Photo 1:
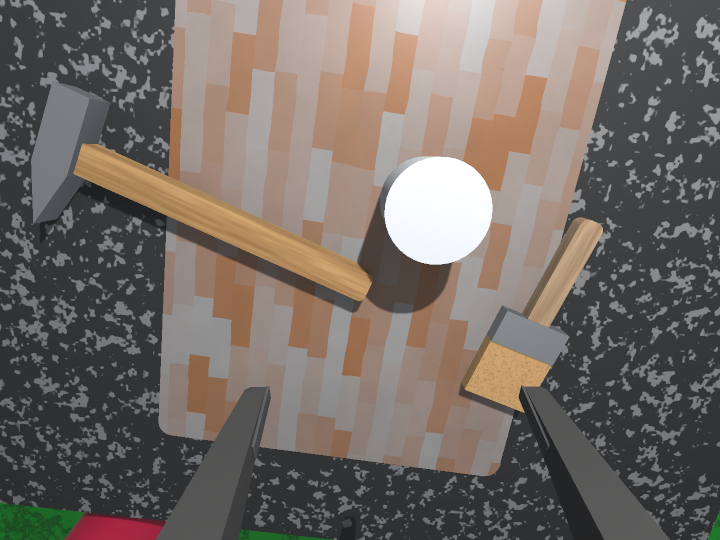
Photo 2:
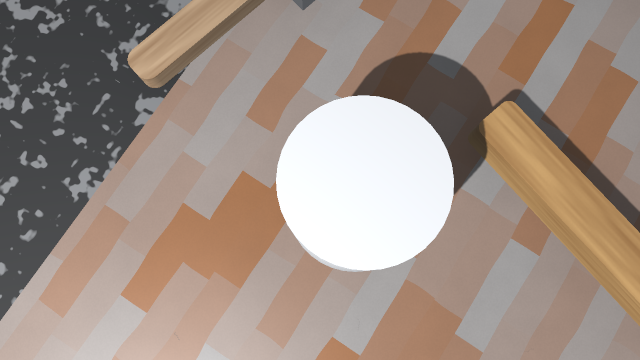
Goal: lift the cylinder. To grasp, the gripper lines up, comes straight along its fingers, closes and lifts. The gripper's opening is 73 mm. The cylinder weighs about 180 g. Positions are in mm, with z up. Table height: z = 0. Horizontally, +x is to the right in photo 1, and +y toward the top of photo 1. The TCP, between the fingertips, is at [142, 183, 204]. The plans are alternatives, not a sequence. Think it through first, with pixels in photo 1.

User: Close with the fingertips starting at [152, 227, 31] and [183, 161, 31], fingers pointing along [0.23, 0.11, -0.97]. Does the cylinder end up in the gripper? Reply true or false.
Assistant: Open fingertips: [390, 191] and [433, 289]
Their height above the table: 31 mm
Way in: a finger hits the cylinder at [386, 199].
Answer: false

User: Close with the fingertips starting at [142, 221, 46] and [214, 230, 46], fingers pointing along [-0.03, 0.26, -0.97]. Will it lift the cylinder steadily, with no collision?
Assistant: Open fingertips: [375, 204] and [493, 189]
Their height above the table: 46 mm
Way in: clear.
The fingers overlap it by 18 mm from their tips.
Width at the pads: 62 mm
Once gripped, the pads press on it head-on.
Weight: about 180 g
Center of mass: [430, 206]
The pads can hold that.
Answer: Yes
